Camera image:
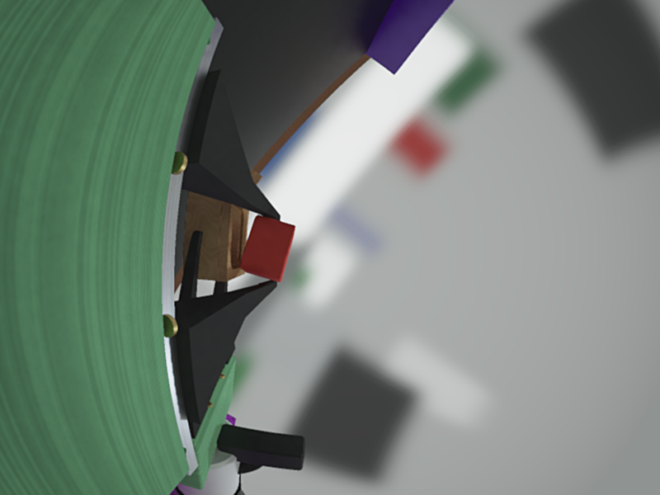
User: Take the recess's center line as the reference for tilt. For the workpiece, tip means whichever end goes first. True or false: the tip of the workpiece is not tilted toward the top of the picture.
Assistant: False

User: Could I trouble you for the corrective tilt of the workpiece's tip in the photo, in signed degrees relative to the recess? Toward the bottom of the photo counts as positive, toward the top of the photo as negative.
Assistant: +12°

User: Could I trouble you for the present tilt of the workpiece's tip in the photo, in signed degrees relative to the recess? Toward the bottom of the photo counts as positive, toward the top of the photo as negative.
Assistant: -12°

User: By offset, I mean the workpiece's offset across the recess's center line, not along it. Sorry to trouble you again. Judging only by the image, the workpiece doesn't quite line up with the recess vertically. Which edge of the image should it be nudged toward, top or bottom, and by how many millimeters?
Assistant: Top, 5.0 mm

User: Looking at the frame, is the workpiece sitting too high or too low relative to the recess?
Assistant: Too low

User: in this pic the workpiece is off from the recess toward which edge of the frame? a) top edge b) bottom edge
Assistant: b
